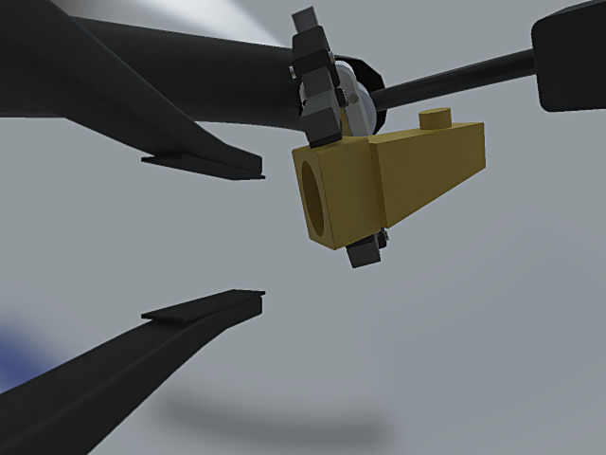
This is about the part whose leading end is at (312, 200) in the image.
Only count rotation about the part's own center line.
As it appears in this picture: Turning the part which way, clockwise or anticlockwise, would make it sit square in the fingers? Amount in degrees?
anticlockwise, 2°

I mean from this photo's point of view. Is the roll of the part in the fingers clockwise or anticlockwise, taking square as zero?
clockwise
